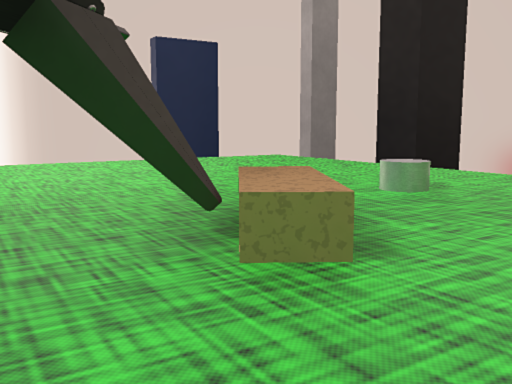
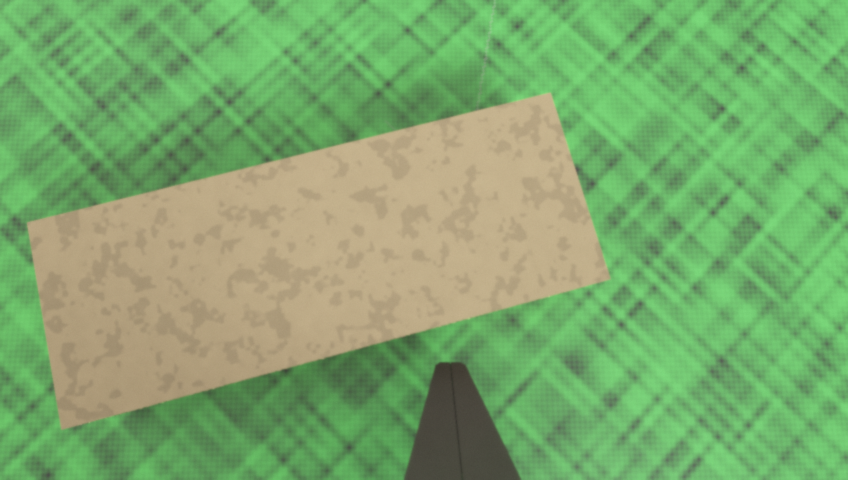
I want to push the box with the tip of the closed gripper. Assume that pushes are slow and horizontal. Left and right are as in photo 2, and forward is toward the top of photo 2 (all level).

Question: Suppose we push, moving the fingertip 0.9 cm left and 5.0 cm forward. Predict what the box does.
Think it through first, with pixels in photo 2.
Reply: The push goes from [449, 371] to [414, 169].
In photo 2, it goes mostly up.
The center of mass is at [329, 259].
The push's line passes right of the center of mass.
Pushing up, right of the center of mass, turns it counterclockwise.
Answer: It slides, and turns counterclockwise by about 35° (seen from above).
